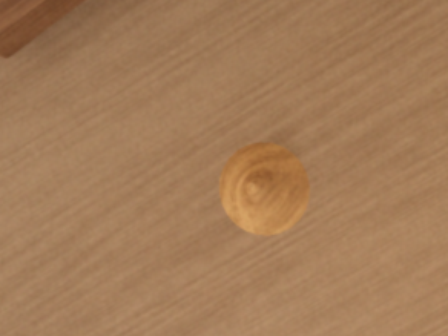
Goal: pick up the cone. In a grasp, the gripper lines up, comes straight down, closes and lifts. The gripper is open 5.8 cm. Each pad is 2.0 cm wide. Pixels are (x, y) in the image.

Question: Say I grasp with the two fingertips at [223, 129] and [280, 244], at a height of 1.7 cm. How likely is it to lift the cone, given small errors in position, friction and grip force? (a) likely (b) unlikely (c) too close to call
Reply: b
